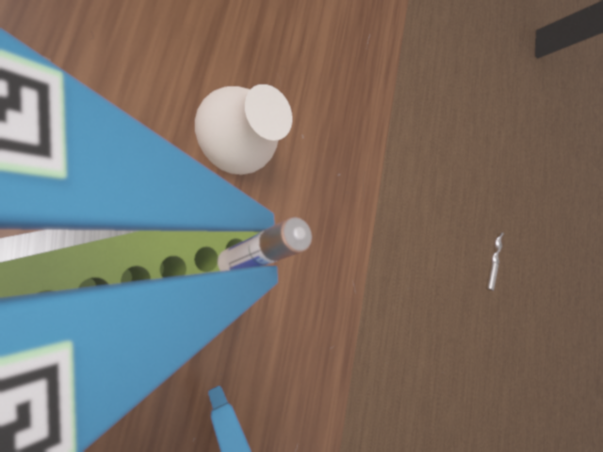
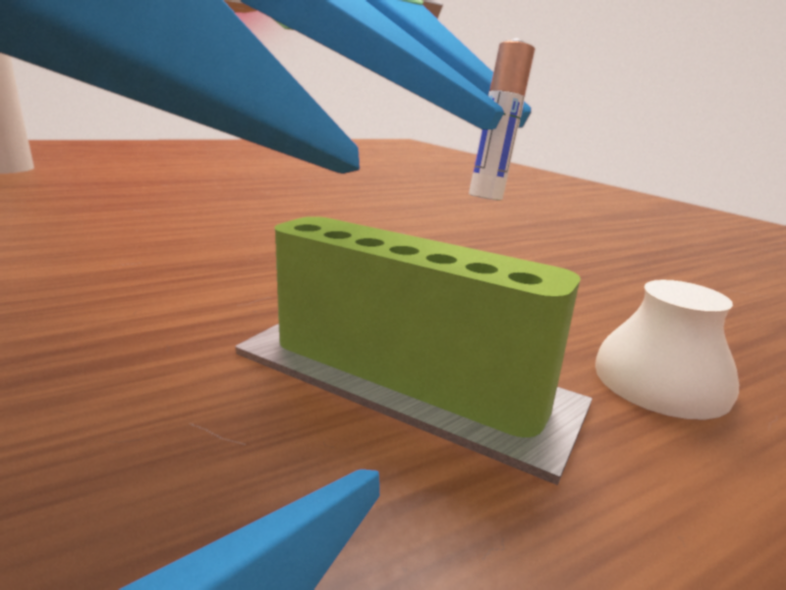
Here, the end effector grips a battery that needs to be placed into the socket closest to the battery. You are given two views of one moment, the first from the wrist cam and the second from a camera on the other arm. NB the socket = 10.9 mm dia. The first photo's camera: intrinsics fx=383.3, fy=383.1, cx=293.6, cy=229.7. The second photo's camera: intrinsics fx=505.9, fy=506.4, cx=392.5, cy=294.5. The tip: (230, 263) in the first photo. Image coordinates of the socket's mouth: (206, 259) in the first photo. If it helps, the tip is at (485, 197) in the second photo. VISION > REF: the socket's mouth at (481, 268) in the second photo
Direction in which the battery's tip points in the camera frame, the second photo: [-0.16, 0.95, 0.25]

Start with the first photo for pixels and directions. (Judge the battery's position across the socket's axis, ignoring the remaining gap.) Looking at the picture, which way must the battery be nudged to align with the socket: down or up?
Up

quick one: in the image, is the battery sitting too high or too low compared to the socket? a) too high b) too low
b
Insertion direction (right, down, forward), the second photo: [-0.05, 0.92, 0.39]
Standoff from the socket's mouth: 23.3 mm
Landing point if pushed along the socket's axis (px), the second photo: (476, 268)
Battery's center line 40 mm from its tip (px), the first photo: (290, 237)
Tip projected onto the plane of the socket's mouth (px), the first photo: (204, 263)

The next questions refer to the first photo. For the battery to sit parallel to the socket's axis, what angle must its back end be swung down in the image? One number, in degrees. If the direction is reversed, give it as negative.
10

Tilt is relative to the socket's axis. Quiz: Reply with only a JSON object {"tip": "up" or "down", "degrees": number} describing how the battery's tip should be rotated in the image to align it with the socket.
{"tip": "up", "degrees": 10}
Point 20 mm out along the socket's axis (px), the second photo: (489, 208)
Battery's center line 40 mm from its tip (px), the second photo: (514, 60)
